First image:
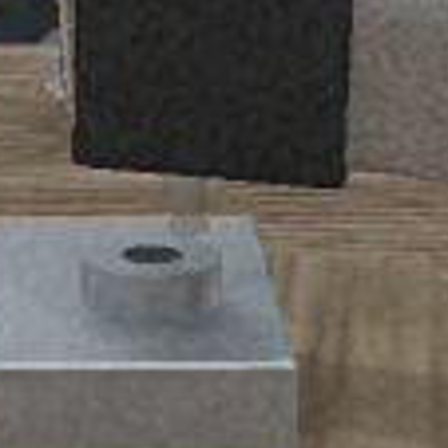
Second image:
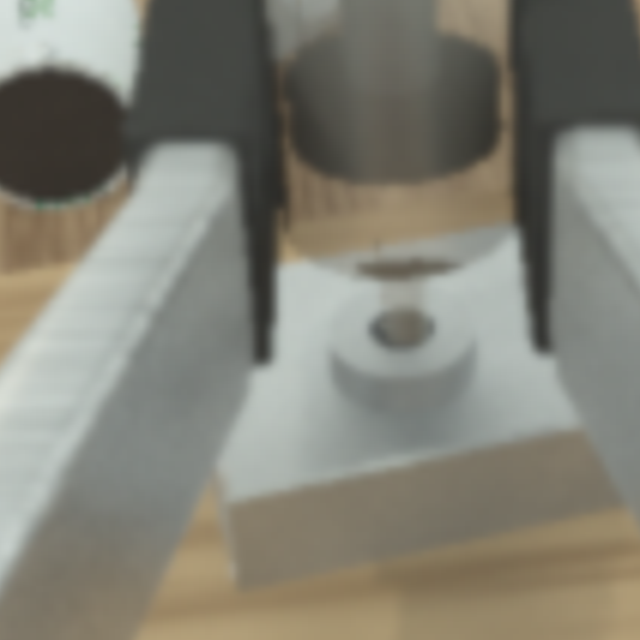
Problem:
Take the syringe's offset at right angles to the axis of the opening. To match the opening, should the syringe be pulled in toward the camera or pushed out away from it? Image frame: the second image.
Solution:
Pushed out
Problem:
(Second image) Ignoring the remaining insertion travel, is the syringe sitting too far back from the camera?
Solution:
No.
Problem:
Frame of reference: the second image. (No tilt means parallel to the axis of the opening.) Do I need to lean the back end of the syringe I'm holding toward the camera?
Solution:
Yes.
